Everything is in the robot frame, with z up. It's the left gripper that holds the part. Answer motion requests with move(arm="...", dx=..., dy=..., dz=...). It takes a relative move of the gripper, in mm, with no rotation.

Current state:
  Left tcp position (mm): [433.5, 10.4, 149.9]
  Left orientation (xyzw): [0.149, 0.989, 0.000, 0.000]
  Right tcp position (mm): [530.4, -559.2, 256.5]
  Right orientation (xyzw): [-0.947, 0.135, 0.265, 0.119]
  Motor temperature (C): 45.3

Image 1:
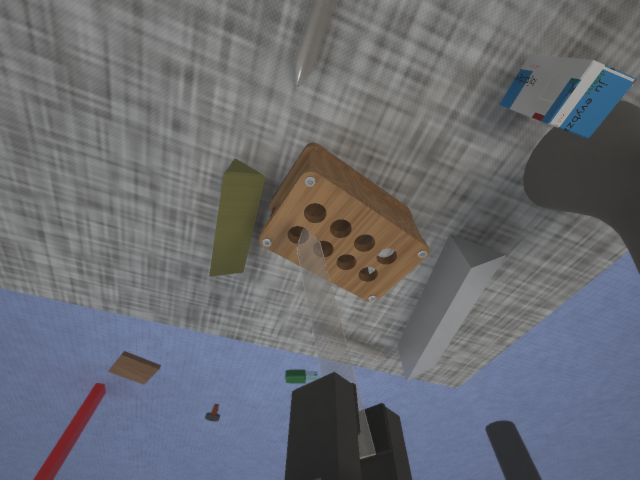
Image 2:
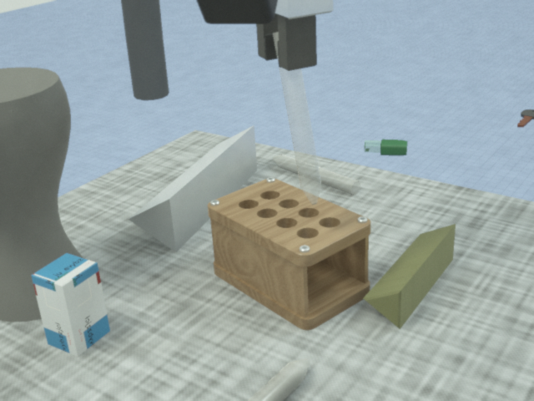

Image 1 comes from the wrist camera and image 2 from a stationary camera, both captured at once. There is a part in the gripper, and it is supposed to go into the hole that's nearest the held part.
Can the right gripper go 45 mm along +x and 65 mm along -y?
move(arm="right", dx=45.0, dy=-65.0, dz=0.0)
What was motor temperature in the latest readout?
45.3 C
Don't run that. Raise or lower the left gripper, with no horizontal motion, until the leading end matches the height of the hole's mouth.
move(arm="left", dx=0.0, dy=0.0, dz=-20.5)
